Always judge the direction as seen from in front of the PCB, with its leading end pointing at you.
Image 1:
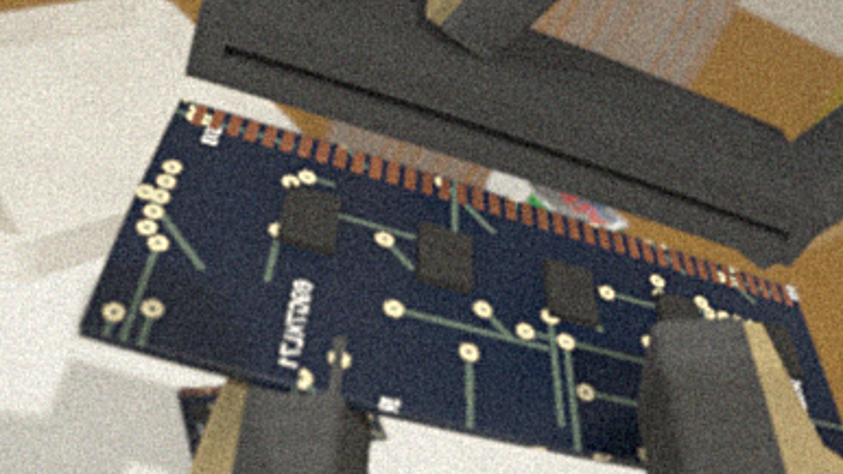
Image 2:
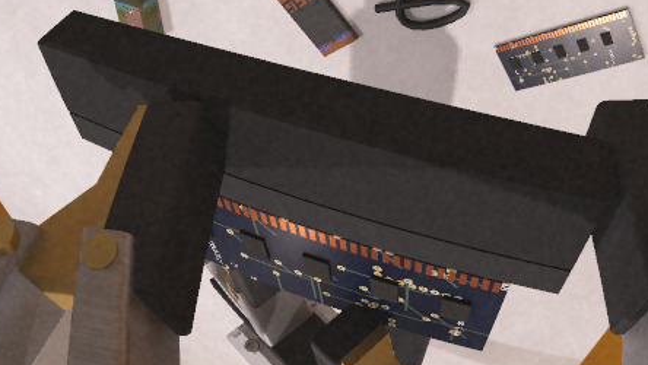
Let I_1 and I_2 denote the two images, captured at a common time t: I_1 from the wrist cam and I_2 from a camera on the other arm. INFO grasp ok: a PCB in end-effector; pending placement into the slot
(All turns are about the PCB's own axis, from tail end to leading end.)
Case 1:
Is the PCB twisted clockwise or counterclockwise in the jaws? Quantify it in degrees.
25° counterclockwise
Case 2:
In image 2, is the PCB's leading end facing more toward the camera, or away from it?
toward
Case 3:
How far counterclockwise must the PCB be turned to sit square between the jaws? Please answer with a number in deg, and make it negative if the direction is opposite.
-25
